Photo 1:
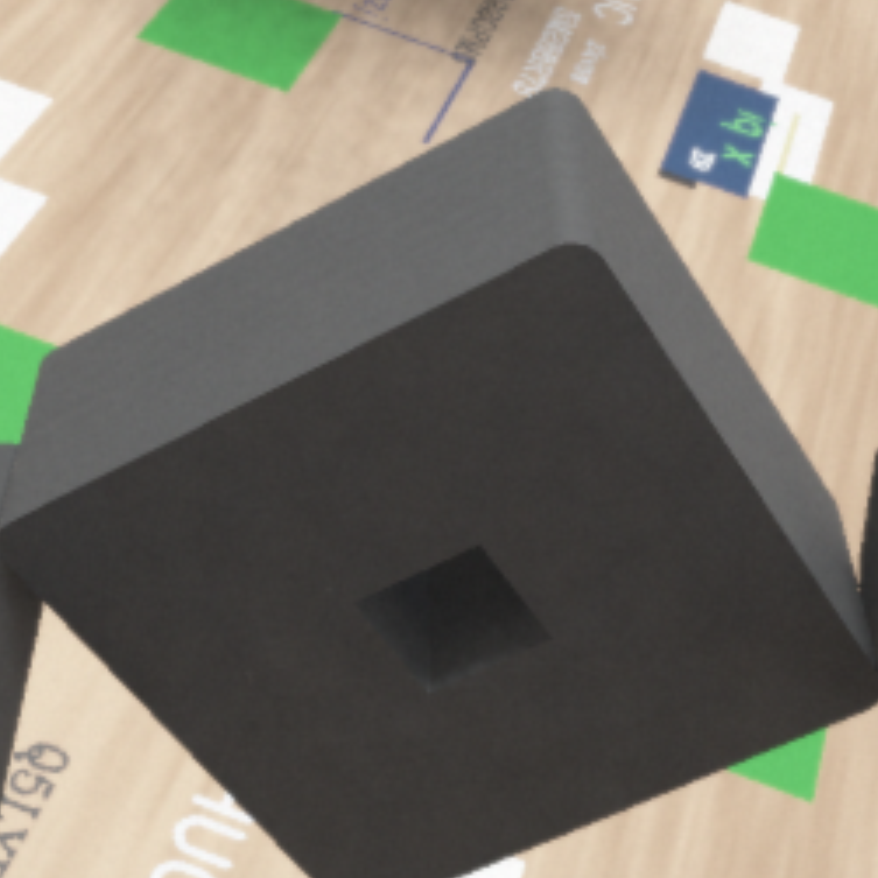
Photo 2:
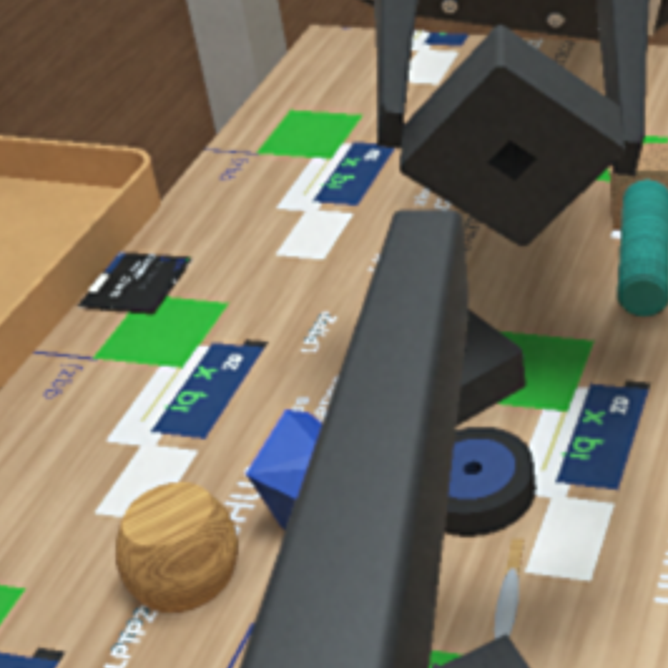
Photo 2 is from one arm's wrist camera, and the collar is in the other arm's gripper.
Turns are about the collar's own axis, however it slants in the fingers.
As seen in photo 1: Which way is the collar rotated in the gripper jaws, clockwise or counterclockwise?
Counterclockwise
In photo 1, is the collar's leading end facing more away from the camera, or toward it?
Away
